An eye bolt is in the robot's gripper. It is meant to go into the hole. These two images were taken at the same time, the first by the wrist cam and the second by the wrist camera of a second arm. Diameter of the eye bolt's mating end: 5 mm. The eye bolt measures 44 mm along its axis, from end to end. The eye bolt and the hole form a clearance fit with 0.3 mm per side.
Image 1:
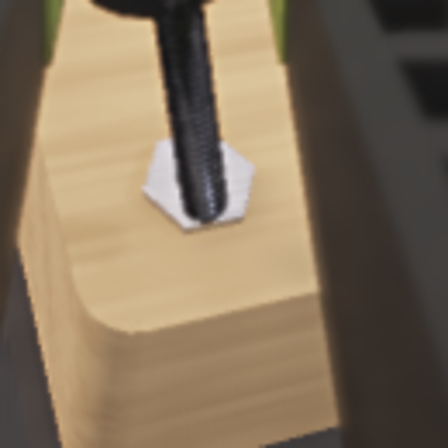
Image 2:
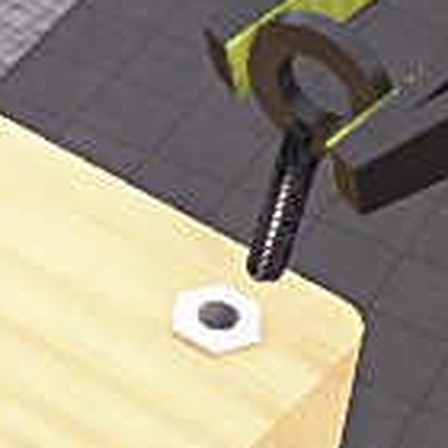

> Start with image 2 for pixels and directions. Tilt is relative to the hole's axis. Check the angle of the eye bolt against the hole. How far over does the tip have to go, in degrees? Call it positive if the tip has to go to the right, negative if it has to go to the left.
+5°
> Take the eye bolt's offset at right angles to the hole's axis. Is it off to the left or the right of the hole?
right
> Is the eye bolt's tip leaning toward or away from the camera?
It's leaning away from the camera.
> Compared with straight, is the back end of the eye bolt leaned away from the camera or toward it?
Toward the camera
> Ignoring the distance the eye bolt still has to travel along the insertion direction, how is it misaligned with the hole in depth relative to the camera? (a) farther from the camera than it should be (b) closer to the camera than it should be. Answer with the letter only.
a
